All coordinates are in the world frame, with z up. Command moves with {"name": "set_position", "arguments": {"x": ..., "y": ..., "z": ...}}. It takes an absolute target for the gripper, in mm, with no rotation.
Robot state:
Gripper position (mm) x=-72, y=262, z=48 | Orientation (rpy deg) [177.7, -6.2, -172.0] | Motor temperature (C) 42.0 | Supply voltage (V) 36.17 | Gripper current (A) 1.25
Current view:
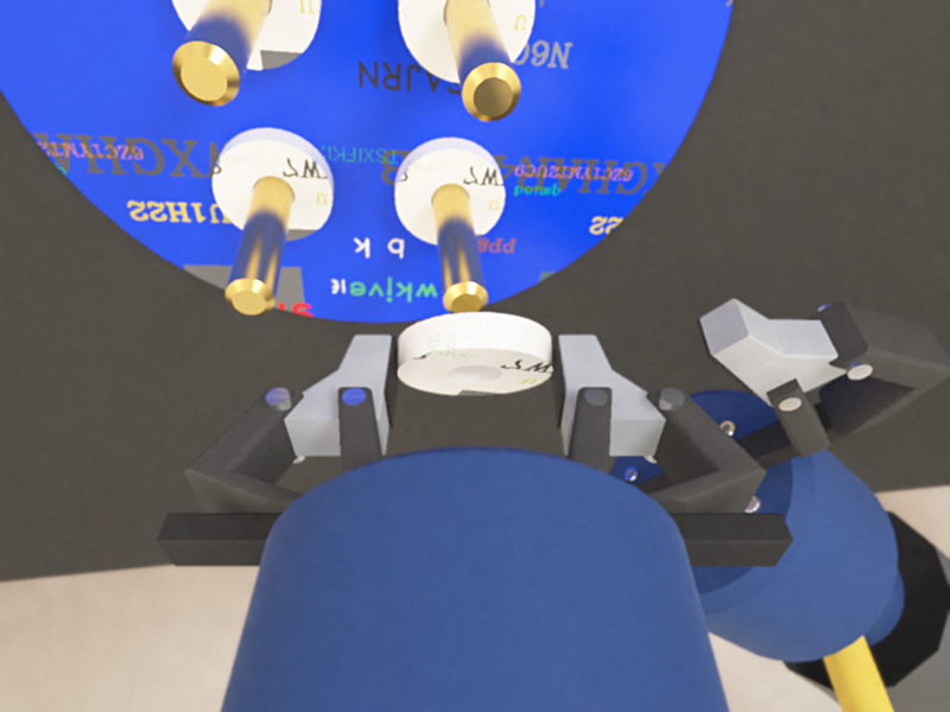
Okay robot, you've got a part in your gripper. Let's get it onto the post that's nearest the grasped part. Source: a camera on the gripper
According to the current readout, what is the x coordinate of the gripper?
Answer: -72

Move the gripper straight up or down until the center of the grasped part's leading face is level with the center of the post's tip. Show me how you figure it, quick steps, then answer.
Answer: Now at x=-72, y=262, z=48
Move by x=0, y=0, z=-22
x: -72 + 0 = -72
y: 262 + 0 = 262
z: 48 - 22 = 26
Answer: {"name": "set_position", "arguments": {"x": -72, "y": 262, "z": 26}}

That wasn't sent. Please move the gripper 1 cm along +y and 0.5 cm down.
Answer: {"name": "set_position", "arguments": {"x": -72, "y": 272, "z": 43}}

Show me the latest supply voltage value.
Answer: 36.17 V
